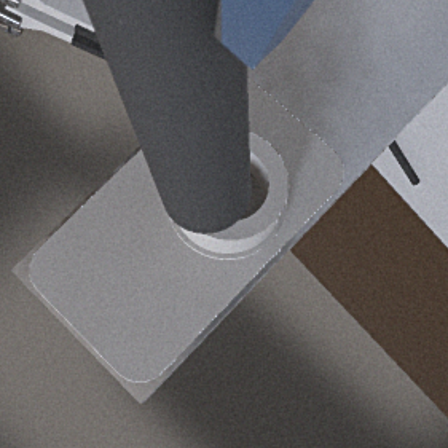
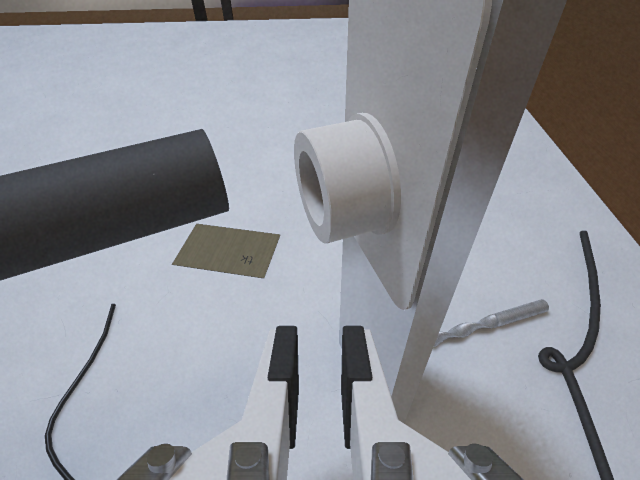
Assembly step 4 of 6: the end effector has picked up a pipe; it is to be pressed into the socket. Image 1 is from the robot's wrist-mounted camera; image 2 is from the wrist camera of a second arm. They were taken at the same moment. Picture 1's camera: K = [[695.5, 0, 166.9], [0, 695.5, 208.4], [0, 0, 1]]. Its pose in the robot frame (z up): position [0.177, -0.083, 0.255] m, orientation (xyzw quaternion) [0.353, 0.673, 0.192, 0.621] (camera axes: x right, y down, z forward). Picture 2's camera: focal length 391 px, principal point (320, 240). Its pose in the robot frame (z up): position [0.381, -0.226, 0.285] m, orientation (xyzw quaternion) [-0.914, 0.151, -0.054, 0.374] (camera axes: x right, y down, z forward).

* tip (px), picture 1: (206, 191)
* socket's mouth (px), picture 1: (229, 183)
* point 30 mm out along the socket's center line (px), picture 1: (234, 155)
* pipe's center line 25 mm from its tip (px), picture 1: (199, 159)
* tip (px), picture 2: (215, 171)
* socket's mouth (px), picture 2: (310, 189)
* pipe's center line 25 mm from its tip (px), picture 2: (134, 192)
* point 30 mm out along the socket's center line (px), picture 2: (229, 208)
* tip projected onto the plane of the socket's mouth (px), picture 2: (307, 151)
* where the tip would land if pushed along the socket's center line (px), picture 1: (204, 216)
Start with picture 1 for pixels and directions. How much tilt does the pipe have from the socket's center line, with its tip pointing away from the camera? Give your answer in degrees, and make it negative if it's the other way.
-3
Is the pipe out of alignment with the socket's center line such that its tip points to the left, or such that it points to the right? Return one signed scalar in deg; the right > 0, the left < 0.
5
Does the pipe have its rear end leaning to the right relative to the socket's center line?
no
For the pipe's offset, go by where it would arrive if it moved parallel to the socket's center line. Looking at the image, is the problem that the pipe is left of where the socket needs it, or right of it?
It's left of it.
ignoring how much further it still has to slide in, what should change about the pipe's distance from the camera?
make it farther
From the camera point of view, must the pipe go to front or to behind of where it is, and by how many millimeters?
To behind, 12.9 mm
